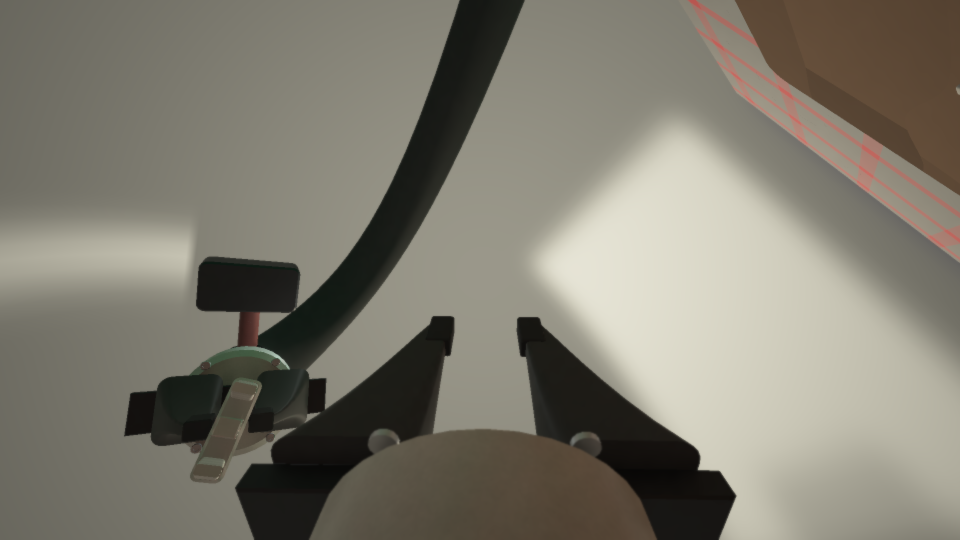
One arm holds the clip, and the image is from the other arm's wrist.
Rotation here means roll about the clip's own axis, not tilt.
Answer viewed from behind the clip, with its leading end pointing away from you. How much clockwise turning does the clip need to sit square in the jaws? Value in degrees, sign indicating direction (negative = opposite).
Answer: 18

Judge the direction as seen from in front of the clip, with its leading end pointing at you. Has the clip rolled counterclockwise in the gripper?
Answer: No

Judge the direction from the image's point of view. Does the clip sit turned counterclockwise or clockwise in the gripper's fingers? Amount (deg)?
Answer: Clockwise, 18°

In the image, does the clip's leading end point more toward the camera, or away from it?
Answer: Toward
